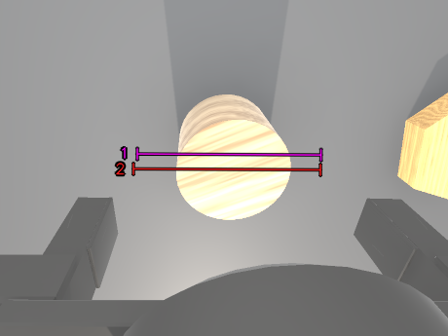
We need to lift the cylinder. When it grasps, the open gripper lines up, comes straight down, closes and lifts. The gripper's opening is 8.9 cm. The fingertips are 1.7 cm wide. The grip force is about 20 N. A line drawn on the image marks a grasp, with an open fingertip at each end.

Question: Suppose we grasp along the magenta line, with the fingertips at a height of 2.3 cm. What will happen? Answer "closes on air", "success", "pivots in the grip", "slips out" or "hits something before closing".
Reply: success
